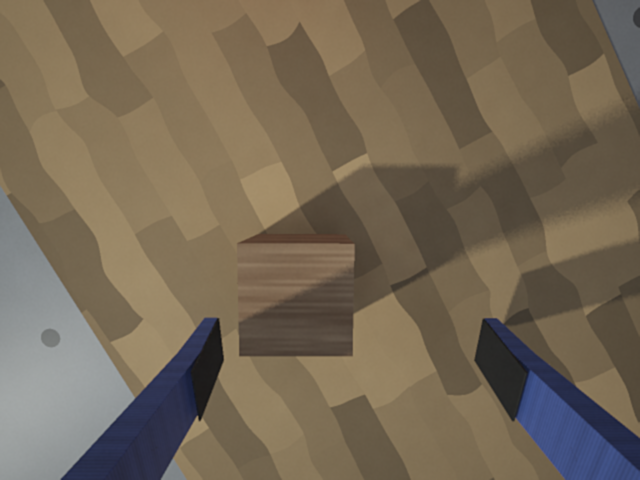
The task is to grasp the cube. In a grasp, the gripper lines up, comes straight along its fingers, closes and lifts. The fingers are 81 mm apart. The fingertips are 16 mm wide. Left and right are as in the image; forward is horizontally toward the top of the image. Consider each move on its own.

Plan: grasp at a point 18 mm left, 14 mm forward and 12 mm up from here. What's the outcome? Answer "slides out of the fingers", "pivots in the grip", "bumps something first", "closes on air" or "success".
success

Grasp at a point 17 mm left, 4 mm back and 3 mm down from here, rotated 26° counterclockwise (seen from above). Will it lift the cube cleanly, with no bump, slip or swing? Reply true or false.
false

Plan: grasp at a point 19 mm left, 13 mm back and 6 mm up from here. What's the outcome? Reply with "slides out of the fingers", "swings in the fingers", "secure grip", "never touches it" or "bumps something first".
never touches it

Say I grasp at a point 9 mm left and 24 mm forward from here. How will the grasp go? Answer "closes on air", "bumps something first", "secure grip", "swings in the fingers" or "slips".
secure grip

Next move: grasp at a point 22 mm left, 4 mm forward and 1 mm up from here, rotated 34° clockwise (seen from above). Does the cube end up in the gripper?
No

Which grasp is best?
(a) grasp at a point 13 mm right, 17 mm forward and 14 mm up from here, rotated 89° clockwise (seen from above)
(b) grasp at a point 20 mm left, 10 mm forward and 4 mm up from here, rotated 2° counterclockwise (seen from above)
(b)

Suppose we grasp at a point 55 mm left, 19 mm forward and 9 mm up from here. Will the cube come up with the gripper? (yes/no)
no

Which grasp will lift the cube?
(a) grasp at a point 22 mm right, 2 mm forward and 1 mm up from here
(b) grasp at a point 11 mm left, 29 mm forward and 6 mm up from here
(b)

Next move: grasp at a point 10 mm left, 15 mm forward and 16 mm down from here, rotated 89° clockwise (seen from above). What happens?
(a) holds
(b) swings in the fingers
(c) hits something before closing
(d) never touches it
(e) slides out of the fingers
c
